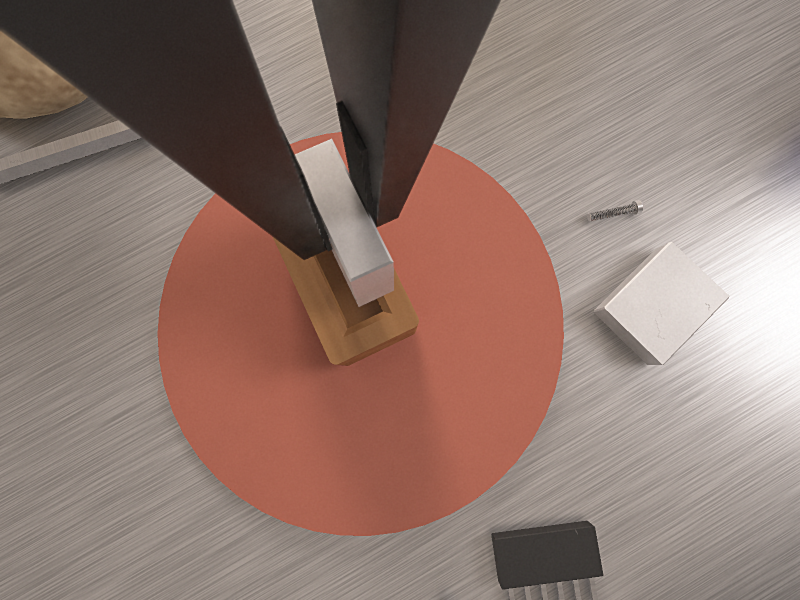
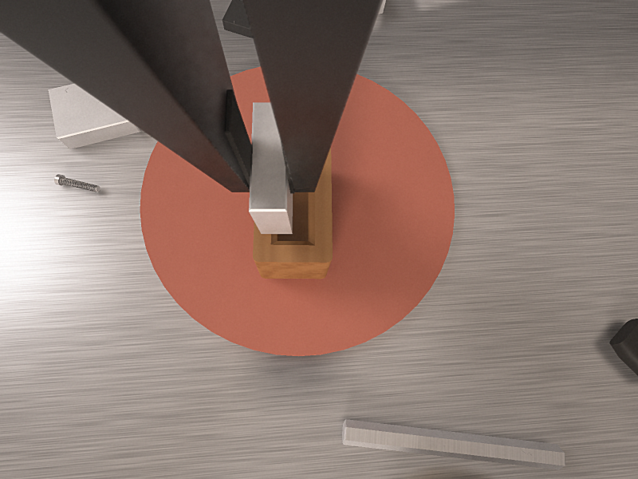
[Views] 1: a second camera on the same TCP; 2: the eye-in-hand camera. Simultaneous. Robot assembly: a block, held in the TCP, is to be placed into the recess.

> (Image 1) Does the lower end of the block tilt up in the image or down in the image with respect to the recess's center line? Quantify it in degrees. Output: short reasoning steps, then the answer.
Lower end at (350, 246)
20 mm back along its center line: (343, 217)
If it were straight, that would be at (341, 224)
The difference has a component of 7.0 px up in the image
At about 4.33 px/mm, that's 7.0 / 4.33 = 1.6 mm
Its back end leans asin(1.6 / 20) = 5° that way, so its lower end points down in the image
Answer: 5° down

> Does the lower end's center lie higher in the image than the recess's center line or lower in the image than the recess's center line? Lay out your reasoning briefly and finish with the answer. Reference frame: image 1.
Lower end at (350, 246), recess at (339, 266)
Gap along the axis ≈ 9.7 mm
Pushed straight in, it lands at (354, 254)
Its miss has a component of 12.3 px up in the image
Scale that way ≈ 3.49 px/mm
Offset = 12.3 / 3.49 = 3.5 mm
Answer: higher

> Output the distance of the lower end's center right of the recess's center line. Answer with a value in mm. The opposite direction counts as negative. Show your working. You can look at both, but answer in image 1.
Lower end at (350, 246), recess at (339, 266)
Gap along the axis ≈ 9.7 mm
Pushed straight in, it lands at (354, 254)
Its miss has a component of 14.4 px right
Scale that way ≈ 3.56 px/mm
Offset = 14.4 / 3.56 = 4.0 mm
Answer: 4.0

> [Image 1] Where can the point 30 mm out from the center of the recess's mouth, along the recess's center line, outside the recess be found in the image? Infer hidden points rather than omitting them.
(323, 239)

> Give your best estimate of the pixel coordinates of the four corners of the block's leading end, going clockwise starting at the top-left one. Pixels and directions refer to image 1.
(311, 203), (342, 190), (391, 290), (359, 304)

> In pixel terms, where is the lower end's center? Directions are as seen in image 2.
(277, 187)

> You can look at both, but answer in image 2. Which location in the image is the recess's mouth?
(293, 195)

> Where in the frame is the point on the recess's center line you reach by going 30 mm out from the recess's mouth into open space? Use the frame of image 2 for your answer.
(293, 154)

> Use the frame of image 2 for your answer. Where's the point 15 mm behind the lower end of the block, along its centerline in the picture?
(273, 169)

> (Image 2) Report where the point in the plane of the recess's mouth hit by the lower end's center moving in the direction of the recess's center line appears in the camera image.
(279, 198)

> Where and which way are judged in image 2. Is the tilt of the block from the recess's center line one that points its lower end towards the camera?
no

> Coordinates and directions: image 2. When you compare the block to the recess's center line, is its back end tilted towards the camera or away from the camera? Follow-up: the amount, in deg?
4° towards
